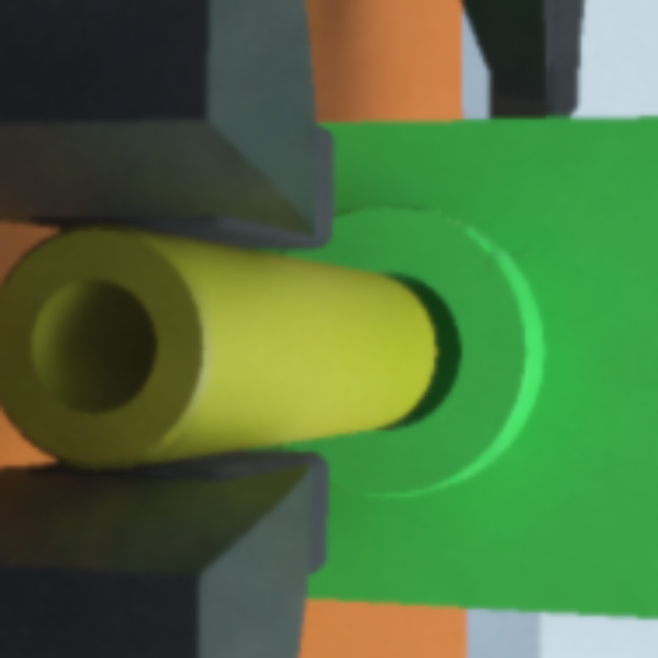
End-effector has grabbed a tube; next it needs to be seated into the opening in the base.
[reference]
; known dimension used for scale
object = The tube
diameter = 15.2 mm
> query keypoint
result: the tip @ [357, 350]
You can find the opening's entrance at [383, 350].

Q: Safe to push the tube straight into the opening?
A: Yes. It's lined up and straight, so push it straight in.
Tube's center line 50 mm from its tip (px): [163, 347]
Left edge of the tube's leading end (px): [282, 351]
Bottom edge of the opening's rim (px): [383, 430]
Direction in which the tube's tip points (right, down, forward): [0.27, -0.01, 0.96]
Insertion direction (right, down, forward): [0.27, -0.01, 0.96]

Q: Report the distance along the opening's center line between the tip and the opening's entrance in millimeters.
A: Hard to tell when looking along the axis: roughly 0 to 17 mm. A side view would settle it.
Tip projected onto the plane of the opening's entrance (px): [383, 351]
